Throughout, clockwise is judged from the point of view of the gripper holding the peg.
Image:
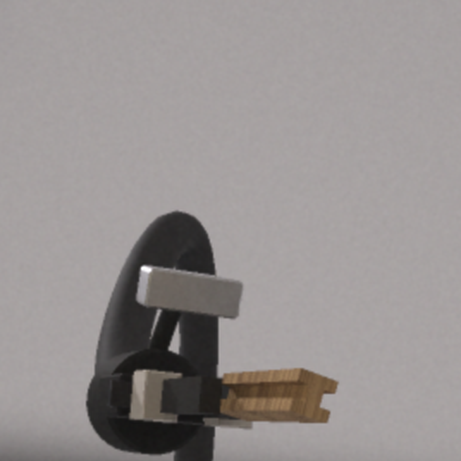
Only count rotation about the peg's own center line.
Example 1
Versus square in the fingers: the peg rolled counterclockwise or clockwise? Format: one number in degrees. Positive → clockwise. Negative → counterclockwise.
-12
